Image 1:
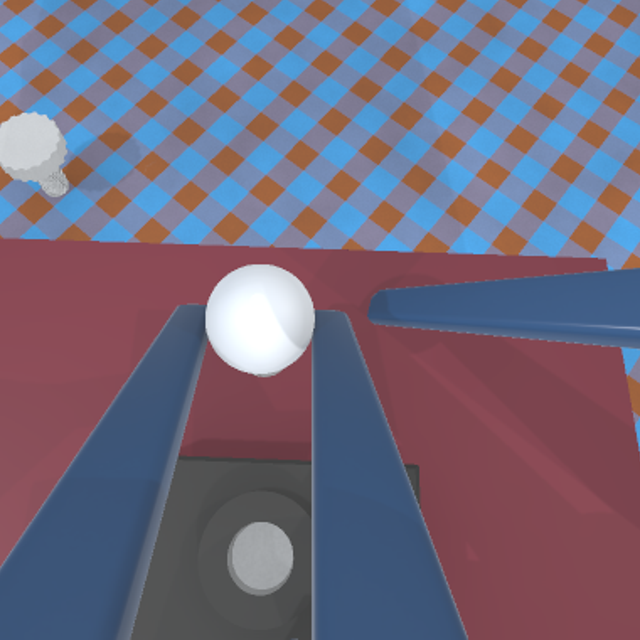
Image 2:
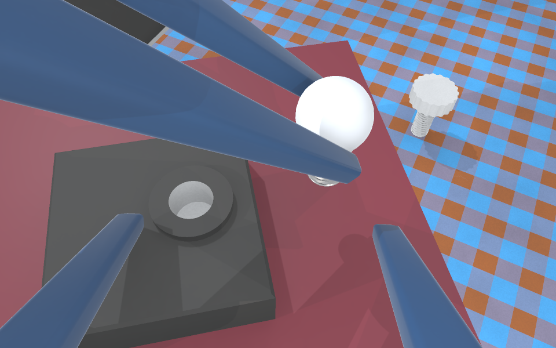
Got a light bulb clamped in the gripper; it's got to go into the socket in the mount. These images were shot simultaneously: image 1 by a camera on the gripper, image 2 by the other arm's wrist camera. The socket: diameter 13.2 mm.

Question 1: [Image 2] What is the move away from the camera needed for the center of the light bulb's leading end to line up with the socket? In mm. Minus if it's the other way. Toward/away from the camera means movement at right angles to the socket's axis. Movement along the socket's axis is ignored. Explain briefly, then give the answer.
Leading end at [325, 171], socket at [191, 199]
Gap along the axis ≈ 1.6 mm
Pushed straight in, it lands at [325, 174]
Its miss has a component of 19.0 px farther from the camera
Scale that way ≈ 2.77 px/mm
Offset = 19.0 / 2.77 = 6.9 mm
Answer: -6.9
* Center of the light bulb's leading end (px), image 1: [264, 351]
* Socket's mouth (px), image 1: [260, 557]
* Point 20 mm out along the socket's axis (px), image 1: [255, 563]
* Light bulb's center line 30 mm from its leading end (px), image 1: [259, 310]
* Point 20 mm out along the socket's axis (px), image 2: [179, 158]
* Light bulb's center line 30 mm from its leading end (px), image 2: [336, 102]
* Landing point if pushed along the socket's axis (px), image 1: [264, 353]

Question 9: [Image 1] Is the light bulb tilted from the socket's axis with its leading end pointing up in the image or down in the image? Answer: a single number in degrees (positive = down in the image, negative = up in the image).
0
